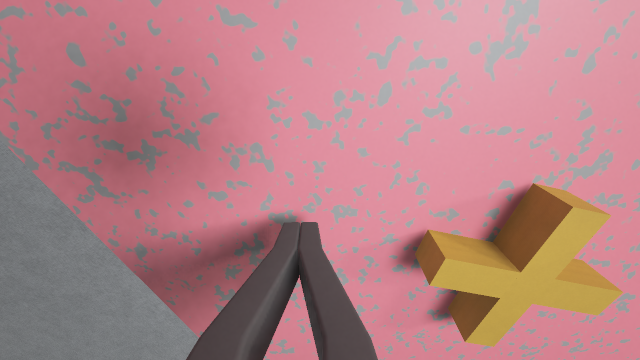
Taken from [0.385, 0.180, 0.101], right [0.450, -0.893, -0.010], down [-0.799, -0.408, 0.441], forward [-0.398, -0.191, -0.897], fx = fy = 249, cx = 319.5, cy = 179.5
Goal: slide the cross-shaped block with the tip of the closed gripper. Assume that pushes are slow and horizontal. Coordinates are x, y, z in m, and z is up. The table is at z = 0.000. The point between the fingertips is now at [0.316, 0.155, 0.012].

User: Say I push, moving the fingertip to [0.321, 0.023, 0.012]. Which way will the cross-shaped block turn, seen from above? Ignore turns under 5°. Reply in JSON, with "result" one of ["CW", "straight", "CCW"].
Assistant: {"result": "CCW"}
